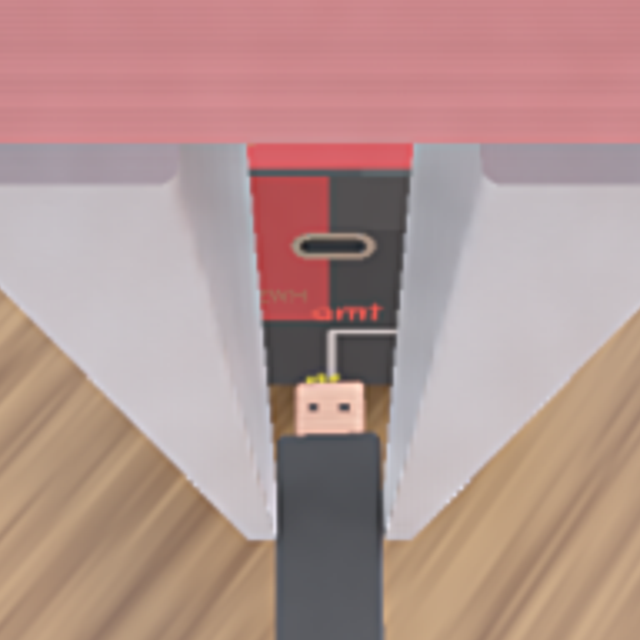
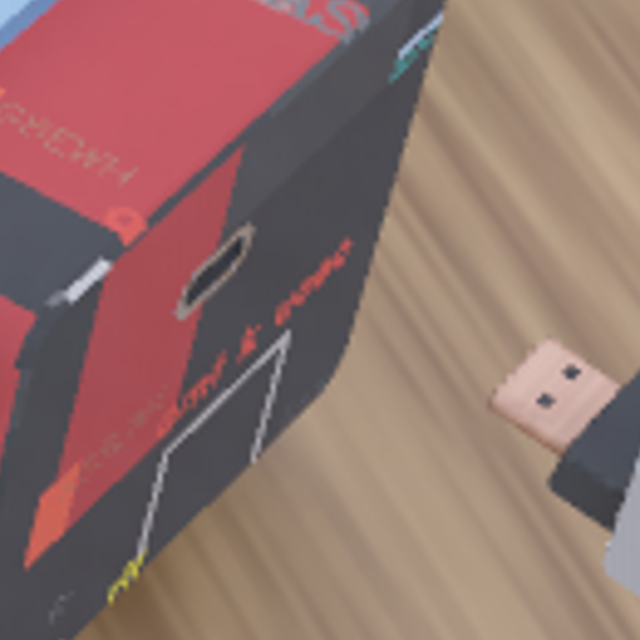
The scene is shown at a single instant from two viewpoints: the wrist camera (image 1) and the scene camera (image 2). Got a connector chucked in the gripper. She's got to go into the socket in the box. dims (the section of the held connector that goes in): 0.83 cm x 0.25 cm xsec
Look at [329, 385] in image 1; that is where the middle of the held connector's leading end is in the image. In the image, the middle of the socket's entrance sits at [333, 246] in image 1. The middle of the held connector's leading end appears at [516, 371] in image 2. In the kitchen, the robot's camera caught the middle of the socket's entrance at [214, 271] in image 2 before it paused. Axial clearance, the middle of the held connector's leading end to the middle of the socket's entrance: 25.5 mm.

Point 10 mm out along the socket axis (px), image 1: [333, 308]
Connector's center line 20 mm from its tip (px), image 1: [329, 545]
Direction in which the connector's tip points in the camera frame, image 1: [0.00, -0.96, 0.29]
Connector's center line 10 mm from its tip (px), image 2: [628, 447]
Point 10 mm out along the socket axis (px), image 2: [324, 330]
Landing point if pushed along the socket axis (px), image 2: [225, 218]
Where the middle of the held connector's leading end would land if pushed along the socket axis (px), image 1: [329, 217]
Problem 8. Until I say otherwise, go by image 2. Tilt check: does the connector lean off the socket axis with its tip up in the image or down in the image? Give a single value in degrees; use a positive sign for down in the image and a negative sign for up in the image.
-7
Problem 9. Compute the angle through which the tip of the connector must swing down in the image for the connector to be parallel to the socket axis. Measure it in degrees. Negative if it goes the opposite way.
7
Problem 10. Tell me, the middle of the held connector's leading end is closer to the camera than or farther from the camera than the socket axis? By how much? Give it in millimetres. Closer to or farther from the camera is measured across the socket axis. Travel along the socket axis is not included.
4.5 mm closer
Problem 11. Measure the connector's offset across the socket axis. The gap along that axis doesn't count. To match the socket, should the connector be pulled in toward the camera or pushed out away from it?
Pushed out
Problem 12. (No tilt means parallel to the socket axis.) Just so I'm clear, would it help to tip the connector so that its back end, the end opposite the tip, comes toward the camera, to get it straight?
Yes
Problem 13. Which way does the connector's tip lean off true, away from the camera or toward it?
Toward
